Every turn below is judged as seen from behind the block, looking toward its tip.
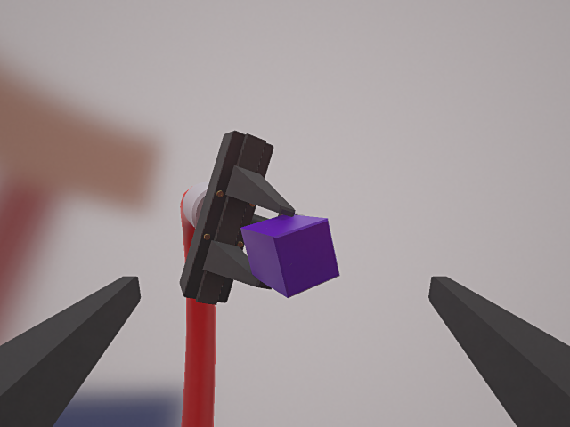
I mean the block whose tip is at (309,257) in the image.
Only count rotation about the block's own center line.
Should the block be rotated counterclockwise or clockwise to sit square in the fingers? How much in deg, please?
counterclockwise, 30 degrees
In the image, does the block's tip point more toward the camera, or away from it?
toward
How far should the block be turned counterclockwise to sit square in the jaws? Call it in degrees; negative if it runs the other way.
30
